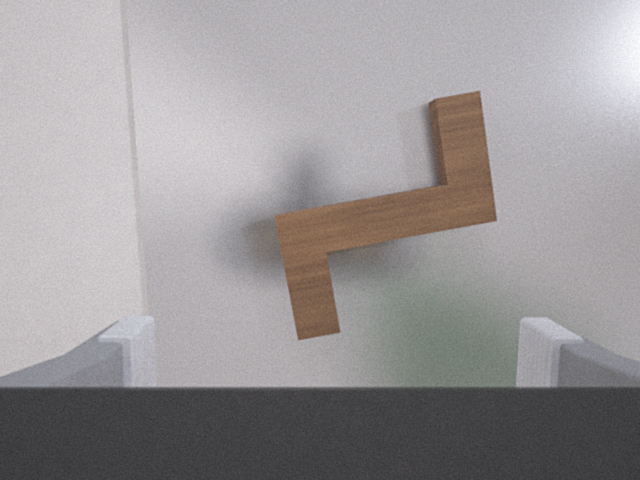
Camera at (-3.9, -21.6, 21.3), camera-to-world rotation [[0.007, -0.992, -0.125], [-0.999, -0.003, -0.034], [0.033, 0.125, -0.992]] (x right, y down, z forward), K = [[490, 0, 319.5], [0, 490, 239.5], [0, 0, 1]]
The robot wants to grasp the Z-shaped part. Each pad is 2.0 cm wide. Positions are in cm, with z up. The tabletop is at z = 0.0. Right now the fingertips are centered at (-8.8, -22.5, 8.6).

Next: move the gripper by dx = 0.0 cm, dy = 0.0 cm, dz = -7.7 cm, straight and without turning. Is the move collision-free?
Yes

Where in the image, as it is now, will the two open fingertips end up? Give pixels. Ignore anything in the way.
(210, 291) and (439, 292)

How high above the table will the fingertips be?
0.9 cm

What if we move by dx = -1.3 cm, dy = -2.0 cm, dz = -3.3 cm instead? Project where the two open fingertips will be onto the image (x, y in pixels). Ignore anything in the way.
(244, 359) and (530, 359)

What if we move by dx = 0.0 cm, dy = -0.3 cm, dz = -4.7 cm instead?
(202, 310) and (470, 311)

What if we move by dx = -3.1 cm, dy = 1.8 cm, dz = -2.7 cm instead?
(126, 418) and (423, 417)

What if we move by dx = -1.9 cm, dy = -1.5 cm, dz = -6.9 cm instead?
(245, 340) and (479, 340)

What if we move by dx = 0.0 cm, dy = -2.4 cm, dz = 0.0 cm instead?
(247, 356) and (604, 357)
